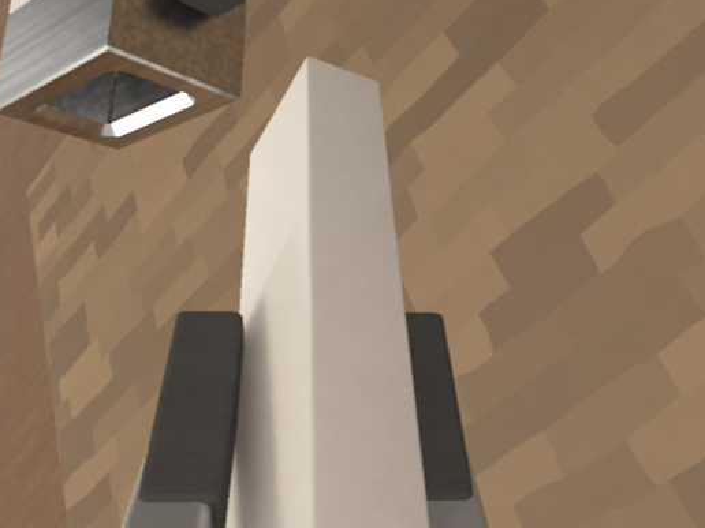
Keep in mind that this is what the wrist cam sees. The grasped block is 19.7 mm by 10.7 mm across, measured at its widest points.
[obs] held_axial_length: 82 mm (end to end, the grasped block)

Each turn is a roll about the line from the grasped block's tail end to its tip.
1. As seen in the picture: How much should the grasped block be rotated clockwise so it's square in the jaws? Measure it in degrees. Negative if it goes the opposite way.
-24
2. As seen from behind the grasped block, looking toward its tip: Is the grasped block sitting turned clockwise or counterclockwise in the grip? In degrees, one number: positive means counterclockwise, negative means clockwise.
-24
